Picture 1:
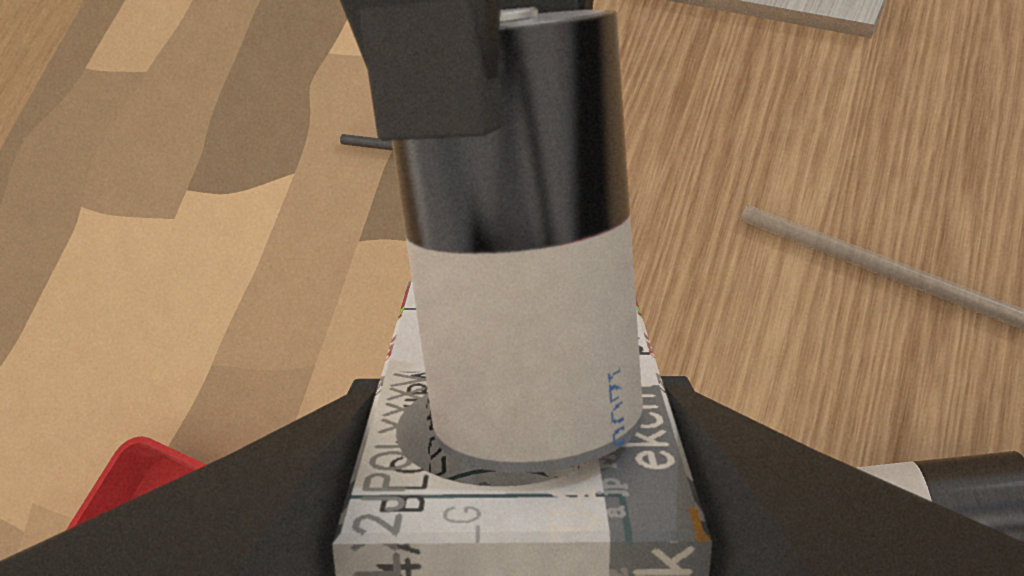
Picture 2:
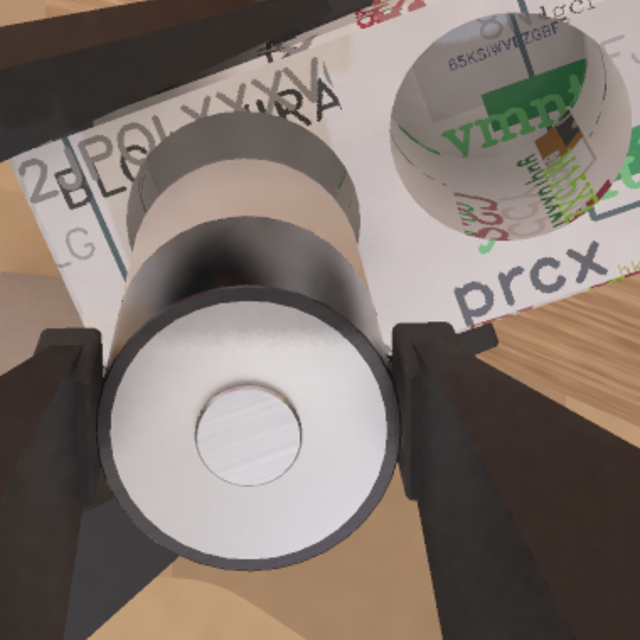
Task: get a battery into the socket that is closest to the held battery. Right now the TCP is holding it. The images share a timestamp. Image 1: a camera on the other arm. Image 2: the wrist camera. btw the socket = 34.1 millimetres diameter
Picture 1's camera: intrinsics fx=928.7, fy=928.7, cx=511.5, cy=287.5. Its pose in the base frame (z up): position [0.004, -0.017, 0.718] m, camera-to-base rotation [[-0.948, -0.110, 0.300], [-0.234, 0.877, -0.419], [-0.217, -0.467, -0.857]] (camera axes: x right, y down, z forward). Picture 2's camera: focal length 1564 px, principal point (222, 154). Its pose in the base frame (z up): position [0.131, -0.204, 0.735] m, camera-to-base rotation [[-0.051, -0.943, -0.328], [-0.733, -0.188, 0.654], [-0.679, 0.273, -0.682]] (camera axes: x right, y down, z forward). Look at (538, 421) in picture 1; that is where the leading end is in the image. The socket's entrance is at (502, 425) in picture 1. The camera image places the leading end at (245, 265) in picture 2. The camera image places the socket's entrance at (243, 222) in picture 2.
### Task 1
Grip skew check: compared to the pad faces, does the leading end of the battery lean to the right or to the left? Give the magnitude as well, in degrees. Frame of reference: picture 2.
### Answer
0 deg
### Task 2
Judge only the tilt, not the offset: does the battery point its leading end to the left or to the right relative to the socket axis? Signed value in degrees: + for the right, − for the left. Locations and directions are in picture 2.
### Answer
-1
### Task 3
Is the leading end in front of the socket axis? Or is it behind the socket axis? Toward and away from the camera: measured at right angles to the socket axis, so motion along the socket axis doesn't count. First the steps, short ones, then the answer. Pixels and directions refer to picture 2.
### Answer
Picture 2: leading end at (245, 265), socket at (243, 222)
Picture 1: leading end at (538, 421), socket at (502, 425)
Let g be the gap along the axis, d the offset away from picture 2's camera, and s the offset to the right in picture 2
s ≈ 0.7 mm
In picture 2 it looks 6.2 mm out along the axis: 0.37 g + 0.93 d = 6.2
In picture 1 it looks 0.6 mm out along the axis: 0.86 g - 0.22 d + 0.46 s = 0.6
Solving: g = 1.8 mm, d = 5.9 mm
=> Behind
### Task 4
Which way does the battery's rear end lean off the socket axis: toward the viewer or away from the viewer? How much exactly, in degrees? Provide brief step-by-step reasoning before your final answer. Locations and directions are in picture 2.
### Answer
If it were straight, the battery would be seen about 23° from end-on
It's seen about 17° from end-on
Its rear end leans 23 - 17 = 6° toward the viewer, so its leading end points away from the viewer
=> Toward, 6 deg
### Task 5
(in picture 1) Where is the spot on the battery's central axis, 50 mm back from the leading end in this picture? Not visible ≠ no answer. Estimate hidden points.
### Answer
(504, 102)
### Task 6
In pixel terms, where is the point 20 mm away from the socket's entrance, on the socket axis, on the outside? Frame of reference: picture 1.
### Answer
(500, 311)
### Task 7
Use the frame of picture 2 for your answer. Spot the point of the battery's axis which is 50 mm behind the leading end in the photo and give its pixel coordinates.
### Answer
(247, 394)
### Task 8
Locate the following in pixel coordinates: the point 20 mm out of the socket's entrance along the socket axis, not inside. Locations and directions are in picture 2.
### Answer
(239, 278)
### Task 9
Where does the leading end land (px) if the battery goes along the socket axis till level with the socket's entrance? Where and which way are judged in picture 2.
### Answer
(245, 260)
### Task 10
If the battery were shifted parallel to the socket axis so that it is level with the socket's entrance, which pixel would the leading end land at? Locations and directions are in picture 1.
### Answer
(538, 431)
